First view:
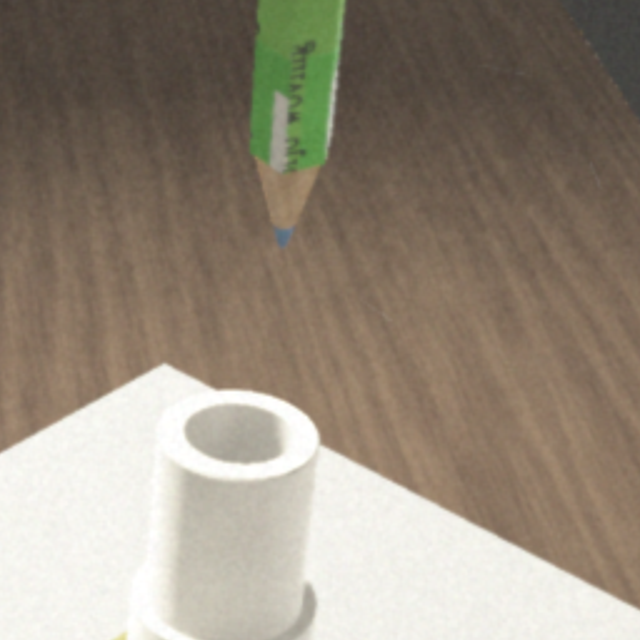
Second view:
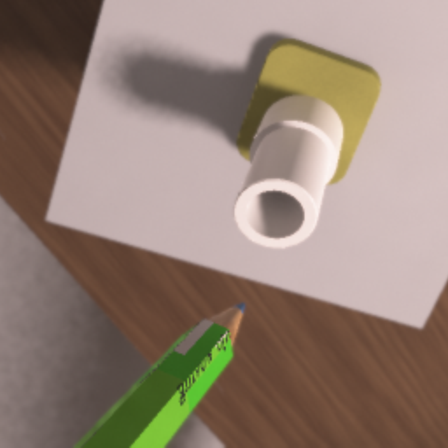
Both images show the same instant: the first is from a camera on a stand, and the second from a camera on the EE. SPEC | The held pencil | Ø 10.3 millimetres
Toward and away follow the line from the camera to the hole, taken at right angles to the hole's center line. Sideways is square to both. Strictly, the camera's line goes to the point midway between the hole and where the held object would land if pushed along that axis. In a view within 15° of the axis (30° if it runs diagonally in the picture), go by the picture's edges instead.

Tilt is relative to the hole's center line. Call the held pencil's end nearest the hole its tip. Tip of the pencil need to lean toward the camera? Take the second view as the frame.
Yes
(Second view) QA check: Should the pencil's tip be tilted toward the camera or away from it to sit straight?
The tip should be tilted 19° toward the camera.
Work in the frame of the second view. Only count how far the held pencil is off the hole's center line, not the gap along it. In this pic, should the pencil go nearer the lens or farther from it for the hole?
Nearer
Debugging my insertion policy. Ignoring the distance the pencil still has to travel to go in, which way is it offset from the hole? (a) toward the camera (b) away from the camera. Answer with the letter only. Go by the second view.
b
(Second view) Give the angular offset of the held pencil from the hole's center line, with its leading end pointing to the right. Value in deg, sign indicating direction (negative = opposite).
11
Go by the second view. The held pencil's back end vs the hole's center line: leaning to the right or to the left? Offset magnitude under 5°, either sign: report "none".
left
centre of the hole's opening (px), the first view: (238, 433)
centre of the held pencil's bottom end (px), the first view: (282, 244)
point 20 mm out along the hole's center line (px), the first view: (251, 299)
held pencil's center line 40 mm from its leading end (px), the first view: (300, 20)
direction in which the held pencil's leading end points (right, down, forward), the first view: [0.01, 0.63, 0.78]
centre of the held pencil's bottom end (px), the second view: (242, 305)
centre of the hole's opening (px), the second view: (275, 214)
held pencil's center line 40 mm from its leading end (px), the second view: (156, 405)
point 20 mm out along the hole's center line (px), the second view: (257, 269)
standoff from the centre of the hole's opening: 26.3 mm
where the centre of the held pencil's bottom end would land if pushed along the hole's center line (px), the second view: (267, 229)
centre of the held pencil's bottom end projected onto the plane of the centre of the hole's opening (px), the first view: (265, 420)
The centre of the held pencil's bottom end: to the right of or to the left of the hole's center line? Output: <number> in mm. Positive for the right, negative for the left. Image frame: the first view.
3.2
